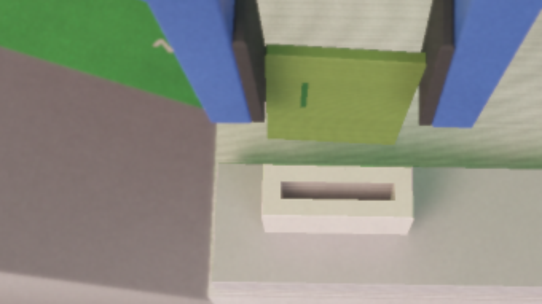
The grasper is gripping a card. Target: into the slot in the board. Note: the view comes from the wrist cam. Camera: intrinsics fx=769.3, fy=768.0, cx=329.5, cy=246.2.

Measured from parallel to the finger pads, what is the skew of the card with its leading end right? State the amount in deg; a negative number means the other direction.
-4
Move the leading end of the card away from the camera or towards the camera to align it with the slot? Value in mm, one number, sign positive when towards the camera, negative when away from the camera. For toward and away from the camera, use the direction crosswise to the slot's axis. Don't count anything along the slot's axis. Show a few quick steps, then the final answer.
Leading end at [331, 137], slot at [337, 190]
Gap along the axis ≈ 31.9 mm
Pushed straight in, it lands at [328, 189]
Its miss has a component of 0.3 px away from the camera
Scale that way ≈ 4.16 px/mm
Offset = 0.3 / 4.16 = 0.1 mm
Final answer: 0.1
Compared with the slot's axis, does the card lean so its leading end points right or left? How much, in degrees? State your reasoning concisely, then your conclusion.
Leading end at [331, 137]
30 mm back along its center line: [345, 60]
If it were straight, that would be at [334, 61]
The difference has a component of 10.5 px right
At about 6.63 px/mm, that's 10.5 / 6.63 = 1.6 mm
Its back end leans asin(1.6 / 30) = 3° that way, so its leading end points left
Final answer: 3 deg left
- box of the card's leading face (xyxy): [267, 128, 394, 145]
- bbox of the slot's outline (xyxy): [280, 181, 395, 200]
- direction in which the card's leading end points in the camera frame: [-0.07, 0.25, 0.97]
